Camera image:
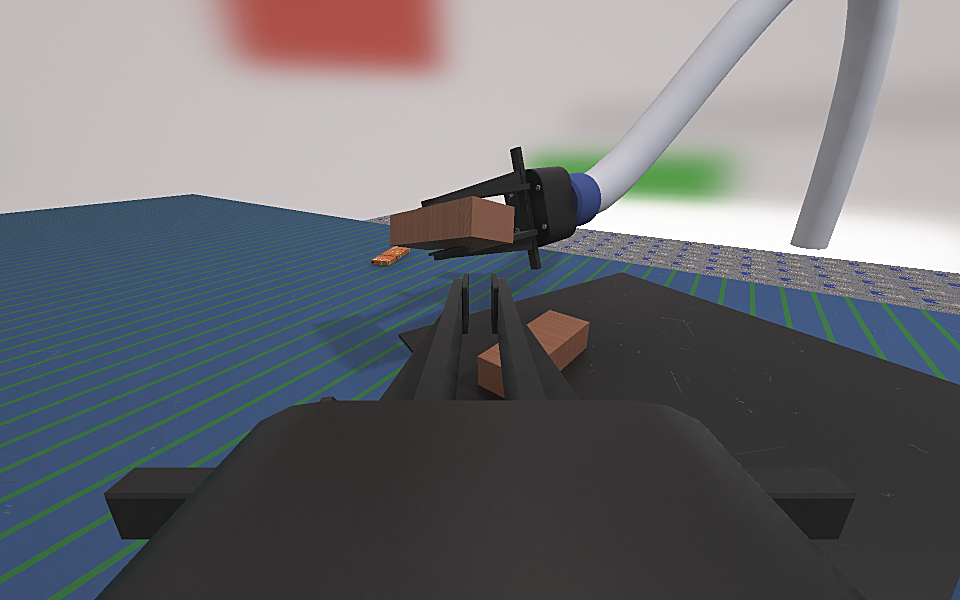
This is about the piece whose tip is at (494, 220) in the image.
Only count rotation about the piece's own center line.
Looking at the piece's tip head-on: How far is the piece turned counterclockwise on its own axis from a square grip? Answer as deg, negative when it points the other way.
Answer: -17
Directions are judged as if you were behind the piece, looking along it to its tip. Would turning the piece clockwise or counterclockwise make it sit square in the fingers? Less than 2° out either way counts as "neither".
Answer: Clockwise
